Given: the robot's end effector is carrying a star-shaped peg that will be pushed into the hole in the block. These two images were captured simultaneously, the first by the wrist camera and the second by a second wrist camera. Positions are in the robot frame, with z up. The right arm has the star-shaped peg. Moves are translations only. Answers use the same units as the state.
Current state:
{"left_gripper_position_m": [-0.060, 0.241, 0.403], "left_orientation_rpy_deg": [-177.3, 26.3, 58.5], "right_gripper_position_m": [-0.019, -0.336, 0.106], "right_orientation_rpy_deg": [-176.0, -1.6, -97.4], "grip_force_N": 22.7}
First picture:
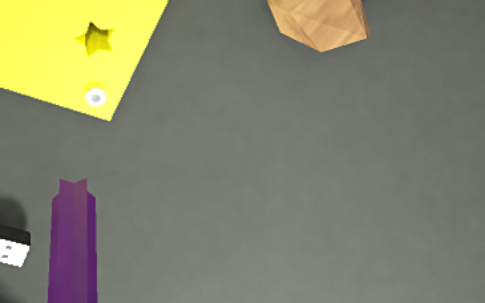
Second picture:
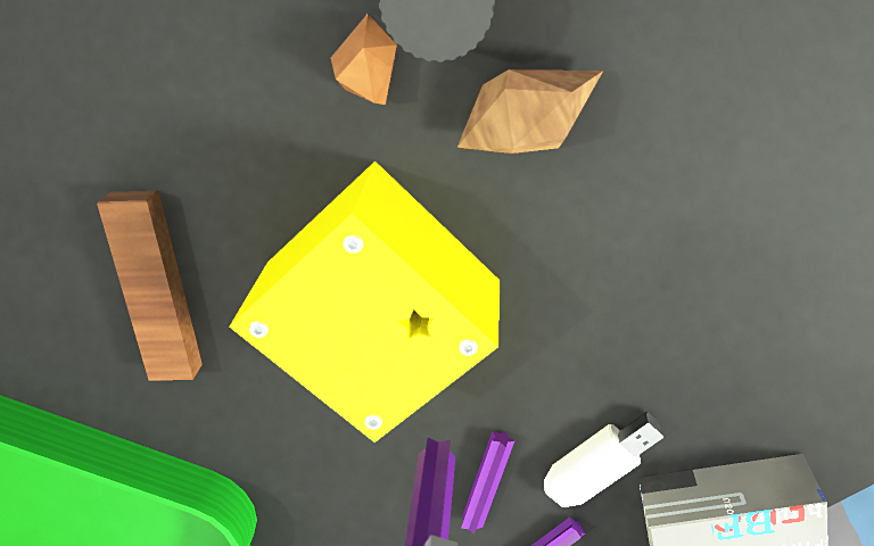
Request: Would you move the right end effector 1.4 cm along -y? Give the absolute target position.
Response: [-0.019, -0.350, 0.106]
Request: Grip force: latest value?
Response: 22.7 N
